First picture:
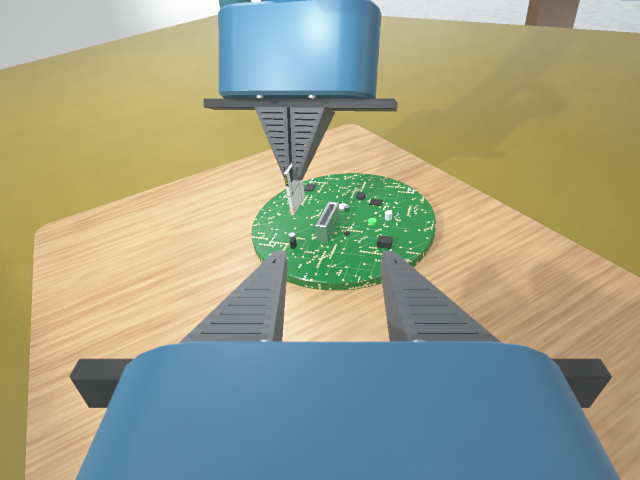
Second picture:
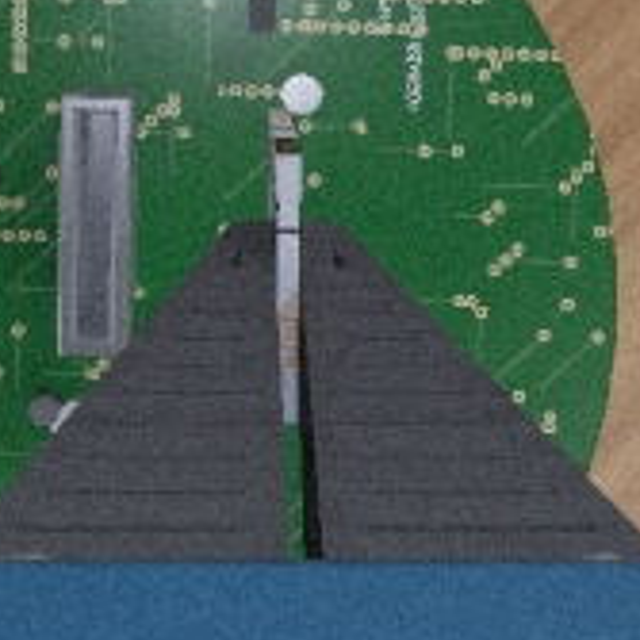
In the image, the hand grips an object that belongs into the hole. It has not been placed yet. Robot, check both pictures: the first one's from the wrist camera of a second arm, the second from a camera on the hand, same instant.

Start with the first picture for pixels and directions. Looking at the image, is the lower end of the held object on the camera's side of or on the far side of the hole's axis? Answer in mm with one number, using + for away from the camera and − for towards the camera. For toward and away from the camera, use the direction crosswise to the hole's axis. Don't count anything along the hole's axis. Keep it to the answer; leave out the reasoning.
5.8
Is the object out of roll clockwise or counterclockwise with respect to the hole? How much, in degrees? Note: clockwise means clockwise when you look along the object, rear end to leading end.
2° counterclockwise
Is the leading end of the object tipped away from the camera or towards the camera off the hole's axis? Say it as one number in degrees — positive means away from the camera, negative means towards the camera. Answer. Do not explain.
0
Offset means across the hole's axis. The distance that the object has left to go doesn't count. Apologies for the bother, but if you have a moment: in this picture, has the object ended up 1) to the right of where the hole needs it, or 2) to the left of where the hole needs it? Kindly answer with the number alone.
2
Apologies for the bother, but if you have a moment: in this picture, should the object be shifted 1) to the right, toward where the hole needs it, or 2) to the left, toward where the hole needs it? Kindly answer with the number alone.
1
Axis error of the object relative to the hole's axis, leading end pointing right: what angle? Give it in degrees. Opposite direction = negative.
0
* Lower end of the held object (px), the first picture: (298, 205)
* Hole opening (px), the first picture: (327, 213)
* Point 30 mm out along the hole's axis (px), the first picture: (323, 175)
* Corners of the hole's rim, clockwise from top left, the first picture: (330, 203), (335, 203), (324, 224), (319, 223)
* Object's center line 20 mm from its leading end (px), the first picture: (294, 180)
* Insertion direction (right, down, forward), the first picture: [0.10, 0.78, 0.62]
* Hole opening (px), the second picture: (94, 228)
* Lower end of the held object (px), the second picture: (277, 220)
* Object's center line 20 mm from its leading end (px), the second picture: (283, 261)
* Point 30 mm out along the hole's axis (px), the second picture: (64, 292)
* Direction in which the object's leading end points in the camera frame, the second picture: [0.00, -0.16, 0.99]
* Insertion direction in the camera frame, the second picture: [0.00, -0.16, 0.99]
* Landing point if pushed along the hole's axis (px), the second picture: (276, 210)
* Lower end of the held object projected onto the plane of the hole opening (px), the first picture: (299, 212)
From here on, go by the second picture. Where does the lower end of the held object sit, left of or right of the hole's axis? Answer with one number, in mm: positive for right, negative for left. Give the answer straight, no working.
20.2
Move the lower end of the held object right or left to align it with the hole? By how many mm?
20.2 mm left
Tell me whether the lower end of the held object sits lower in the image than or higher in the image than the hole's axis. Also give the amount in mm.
2.1 mm higher
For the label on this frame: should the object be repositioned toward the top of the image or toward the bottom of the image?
Bottom
